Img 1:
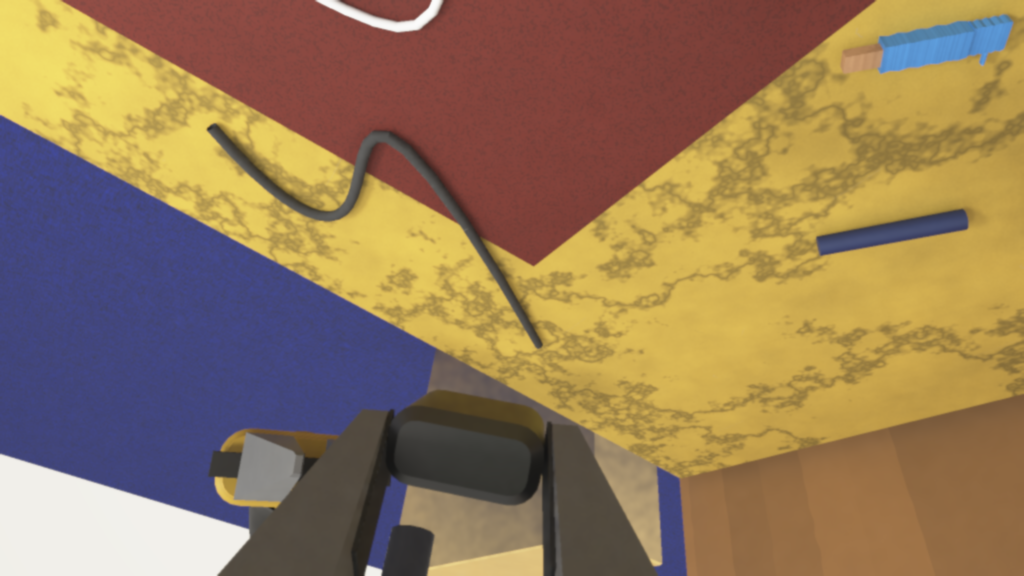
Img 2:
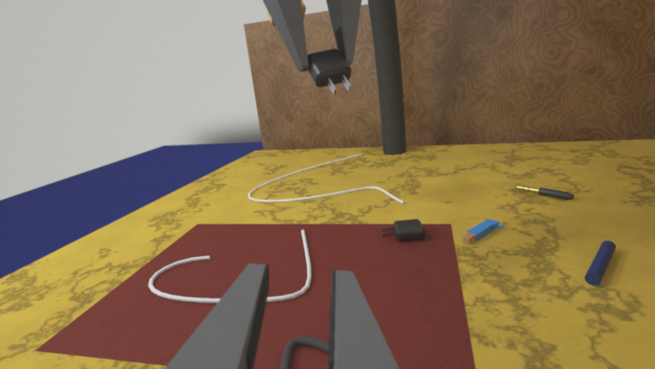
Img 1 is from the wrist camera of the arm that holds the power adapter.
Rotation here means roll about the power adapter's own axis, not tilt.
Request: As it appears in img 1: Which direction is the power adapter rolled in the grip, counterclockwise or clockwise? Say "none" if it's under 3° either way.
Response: Clockwise
